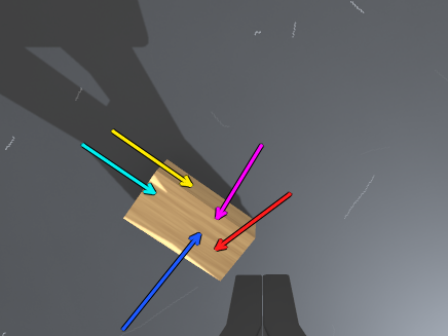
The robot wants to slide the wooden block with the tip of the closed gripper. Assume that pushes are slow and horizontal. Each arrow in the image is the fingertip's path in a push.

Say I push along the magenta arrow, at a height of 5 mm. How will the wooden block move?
It slides, and turns clockwise by about 25° (seen from above).
